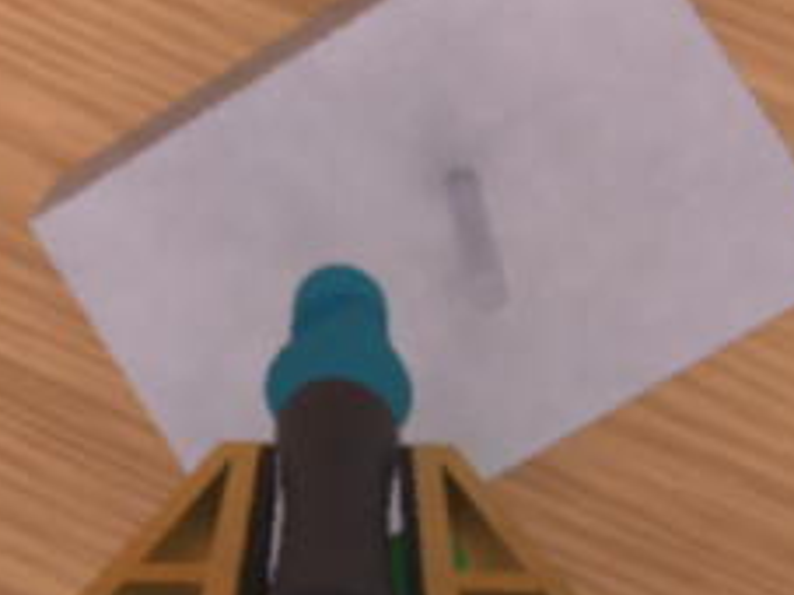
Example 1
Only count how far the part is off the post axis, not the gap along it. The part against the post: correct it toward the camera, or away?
toward the camera
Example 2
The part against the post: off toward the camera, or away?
away
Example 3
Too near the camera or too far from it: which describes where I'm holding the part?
Too far from it.
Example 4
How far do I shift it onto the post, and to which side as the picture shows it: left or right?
17 mm to the right
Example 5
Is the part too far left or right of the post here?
left
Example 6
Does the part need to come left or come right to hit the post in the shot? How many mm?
Right, 17 mm
